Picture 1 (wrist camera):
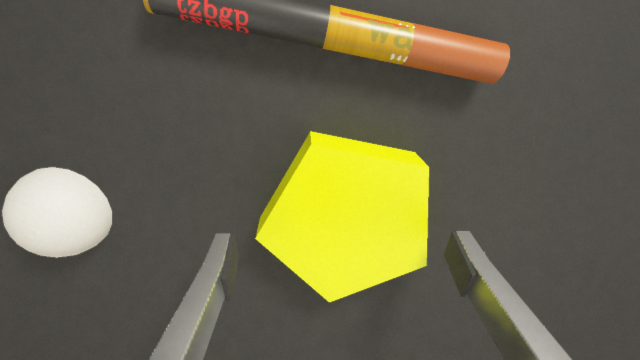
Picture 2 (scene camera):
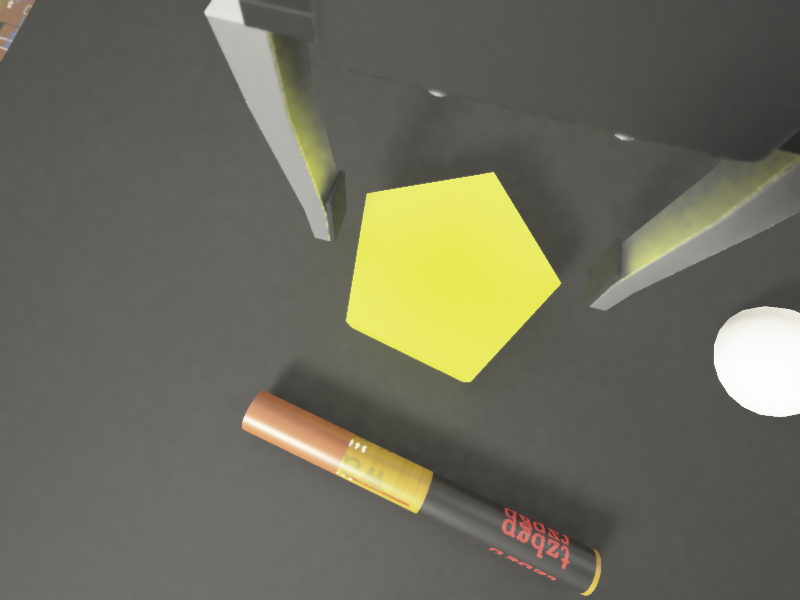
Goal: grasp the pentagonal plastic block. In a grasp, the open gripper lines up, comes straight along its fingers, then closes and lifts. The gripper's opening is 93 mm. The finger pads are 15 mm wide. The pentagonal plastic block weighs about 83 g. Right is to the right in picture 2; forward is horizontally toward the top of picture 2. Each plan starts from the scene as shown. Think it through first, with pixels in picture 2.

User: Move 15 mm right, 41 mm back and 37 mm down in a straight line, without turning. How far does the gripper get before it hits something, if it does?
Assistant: Path of the gripper's tip: [462, 256] to [488, 370]
Height above the table: 28 mm to -9 mm
After 16 mm, a finger hits the pentagonal plastic block at [359, 241].
Answer: About 16 mm

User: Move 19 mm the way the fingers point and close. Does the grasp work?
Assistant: Open fingertips: [343, 251] and [565, 307]
Their height above the table: 10 mm
Way in: clear.
The fingers overlap it by 13 mm from their tips.
Width at the pads: 79 mm
Once gripped, the pads press on it head-on.
Weight: about 83 g
Center of mass: [445, 274]
The pads can hold that.
Answer: Yes

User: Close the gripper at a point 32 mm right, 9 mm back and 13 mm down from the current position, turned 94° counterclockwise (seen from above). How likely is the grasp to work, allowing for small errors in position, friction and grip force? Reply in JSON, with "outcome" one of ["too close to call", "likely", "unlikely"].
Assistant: Open fingertips: [523, 405] and [553, 178]
Their height above the table: 15 mm
Way in: clear.
The fingers overlap it by 8 mm from their tips.
They meet a corner or a slope.
That's too steep for friction to hold.
Answer: {"outcome": "unlikely"}

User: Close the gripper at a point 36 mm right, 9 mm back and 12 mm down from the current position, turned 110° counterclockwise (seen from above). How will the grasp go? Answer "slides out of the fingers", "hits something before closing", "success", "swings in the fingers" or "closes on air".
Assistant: Open fingertips: [532, 177] and [568, 408]
Their height above the table: 16 mm
Way in: clear.
The fingers overlap it by 6 mm from their tips.
They meet a corner or a slope.
That's too steep for friction to hold.
Answer: slides out of the fingers

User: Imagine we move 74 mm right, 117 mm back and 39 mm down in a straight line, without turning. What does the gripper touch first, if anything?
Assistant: Path of the gripper's tip: [462, 256] to [636, 557]
Height above the table: 28 mm to -12 mm
After 21 mm, a finger hits the pentagonal plastic block at [357, 252].
Answer: The pentagonal plastic block
